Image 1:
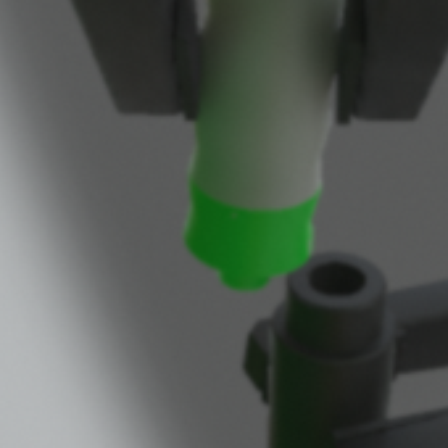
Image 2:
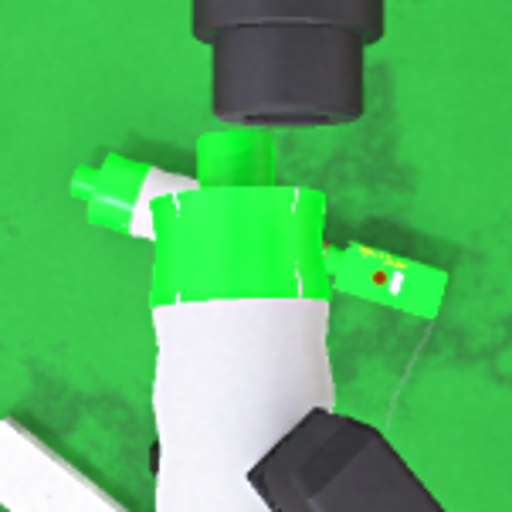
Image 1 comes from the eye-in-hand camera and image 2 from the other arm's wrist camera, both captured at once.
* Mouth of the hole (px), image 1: (336, 278)
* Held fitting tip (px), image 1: (243, 276)
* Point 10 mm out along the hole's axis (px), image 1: (341, 200)
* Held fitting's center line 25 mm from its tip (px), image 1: (267, 67)
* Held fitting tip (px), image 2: (235, 137)
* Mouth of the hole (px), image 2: (287, 118)
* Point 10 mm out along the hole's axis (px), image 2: (286, 258)
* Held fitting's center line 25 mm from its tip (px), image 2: (246, 468)
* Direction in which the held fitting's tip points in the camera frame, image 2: [-0.04, -0.98, 0.19]
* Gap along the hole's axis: 0.4 mm
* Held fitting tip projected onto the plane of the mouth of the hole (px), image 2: (235, 132)
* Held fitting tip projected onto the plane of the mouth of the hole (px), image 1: (243, 278)
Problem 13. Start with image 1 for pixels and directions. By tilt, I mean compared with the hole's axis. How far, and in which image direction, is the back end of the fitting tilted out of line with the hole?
5° to the right
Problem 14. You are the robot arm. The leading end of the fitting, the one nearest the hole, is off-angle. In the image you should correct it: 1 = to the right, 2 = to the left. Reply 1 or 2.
1
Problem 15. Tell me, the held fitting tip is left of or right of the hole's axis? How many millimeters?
Left, 9.9 mm
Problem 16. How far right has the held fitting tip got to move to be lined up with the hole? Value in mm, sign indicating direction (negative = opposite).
9.9
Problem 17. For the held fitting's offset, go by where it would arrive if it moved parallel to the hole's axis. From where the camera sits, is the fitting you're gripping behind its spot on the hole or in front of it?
In front
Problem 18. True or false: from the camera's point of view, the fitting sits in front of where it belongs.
True
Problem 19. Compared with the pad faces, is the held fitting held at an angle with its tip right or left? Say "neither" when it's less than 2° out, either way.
Left
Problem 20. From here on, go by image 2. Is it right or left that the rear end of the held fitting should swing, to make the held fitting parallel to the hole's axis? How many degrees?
Left, 2°
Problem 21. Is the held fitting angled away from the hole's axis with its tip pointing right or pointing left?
Left
